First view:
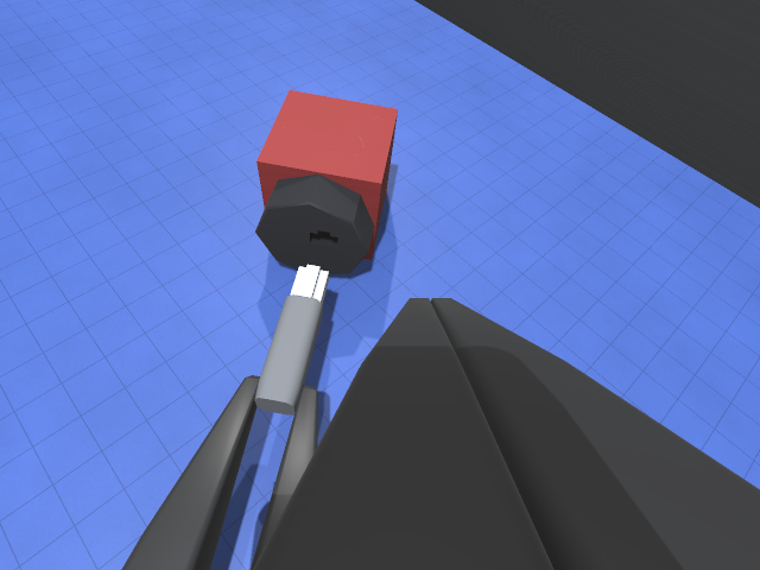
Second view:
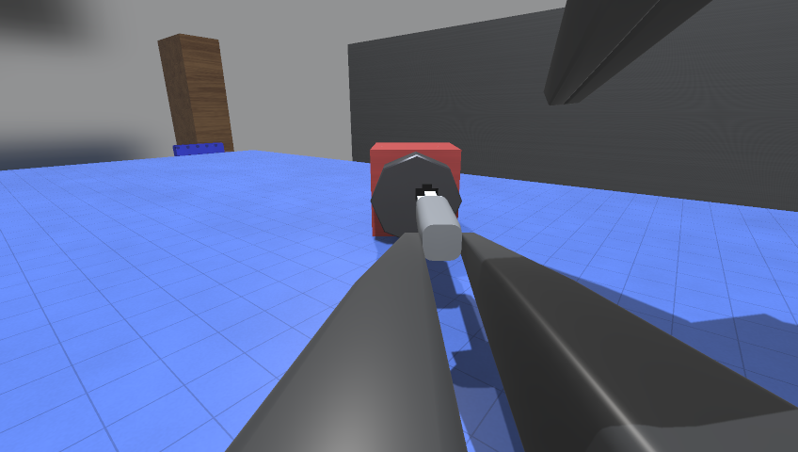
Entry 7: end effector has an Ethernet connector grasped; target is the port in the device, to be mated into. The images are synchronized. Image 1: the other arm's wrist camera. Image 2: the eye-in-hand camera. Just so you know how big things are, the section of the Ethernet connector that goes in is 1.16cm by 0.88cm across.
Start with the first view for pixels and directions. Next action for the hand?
It's lined up and straight, so slide it straight in.
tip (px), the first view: (314, 273)
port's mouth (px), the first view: (323, 240)
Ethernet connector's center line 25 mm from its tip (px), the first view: (298, 328)
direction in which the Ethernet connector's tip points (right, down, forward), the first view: [0.15, -0.81, 0.56]
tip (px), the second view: (429, 202)
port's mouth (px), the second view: (426, 194)
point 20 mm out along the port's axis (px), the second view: (429, 204)
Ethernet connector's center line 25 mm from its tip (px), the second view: (434, 217)
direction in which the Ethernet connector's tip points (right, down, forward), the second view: [0.00, -0.30, 0.95]
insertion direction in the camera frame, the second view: [0.00, -0.30, 0.95]
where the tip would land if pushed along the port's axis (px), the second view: (426, 194)
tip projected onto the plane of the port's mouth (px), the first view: (324, 240)

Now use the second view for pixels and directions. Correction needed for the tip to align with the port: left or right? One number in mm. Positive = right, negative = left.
0.0

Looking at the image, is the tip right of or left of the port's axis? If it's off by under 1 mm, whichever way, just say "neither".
neither
